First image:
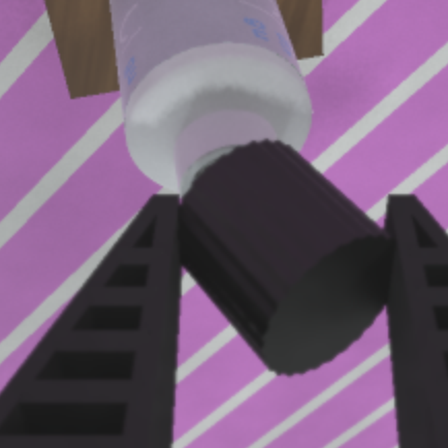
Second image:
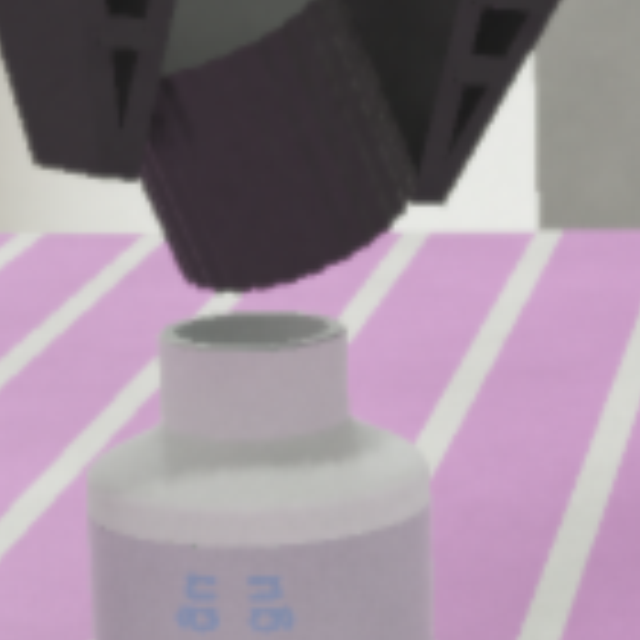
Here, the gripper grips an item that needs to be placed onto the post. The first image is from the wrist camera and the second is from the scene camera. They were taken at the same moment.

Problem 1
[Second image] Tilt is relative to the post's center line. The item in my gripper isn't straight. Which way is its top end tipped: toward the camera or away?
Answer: Toward the camera.
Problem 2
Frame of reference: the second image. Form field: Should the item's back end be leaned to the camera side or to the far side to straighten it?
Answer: The back end should be leaned 16° to the far side.
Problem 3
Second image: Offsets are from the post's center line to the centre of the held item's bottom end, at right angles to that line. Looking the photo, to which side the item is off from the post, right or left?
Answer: Right
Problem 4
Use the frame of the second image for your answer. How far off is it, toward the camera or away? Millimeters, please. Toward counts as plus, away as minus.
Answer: +5.9 mm
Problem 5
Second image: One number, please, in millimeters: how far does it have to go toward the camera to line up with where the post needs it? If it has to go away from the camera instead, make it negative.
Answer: -5.9 mm
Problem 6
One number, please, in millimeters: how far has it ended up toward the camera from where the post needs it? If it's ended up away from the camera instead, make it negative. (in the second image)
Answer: +5.9 mm
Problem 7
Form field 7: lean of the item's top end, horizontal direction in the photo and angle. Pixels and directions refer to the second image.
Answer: Left, 19°
